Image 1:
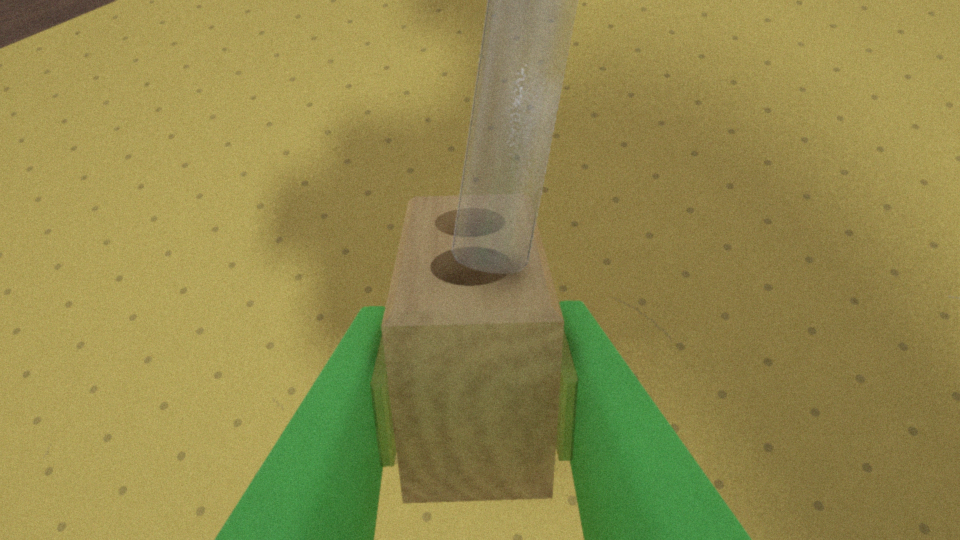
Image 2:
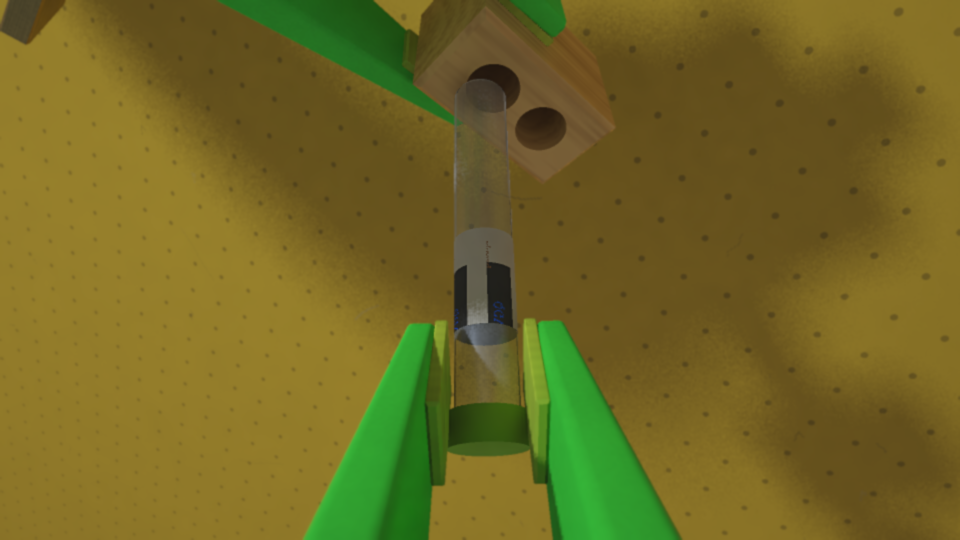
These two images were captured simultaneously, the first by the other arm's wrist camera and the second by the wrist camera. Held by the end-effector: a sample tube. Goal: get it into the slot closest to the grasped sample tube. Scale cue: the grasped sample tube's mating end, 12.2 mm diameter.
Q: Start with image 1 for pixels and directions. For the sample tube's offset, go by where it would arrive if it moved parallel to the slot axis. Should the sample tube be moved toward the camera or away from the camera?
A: away from the camera

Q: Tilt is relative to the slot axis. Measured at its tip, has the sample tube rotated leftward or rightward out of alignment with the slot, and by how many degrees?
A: Leftward, 10°

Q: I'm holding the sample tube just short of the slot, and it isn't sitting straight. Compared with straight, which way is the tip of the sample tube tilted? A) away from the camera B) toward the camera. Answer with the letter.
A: B

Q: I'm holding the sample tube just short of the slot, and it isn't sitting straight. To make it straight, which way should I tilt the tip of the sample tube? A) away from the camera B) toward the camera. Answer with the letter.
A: A

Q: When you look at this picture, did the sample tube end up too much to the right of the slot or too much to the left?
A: right

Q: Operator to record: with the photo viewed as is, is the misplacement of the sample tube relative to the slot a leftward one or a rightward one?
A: Rightward

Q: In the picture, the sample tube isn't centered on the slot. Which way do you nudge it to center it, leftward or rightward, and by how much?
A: Leftward, 2.8 mm
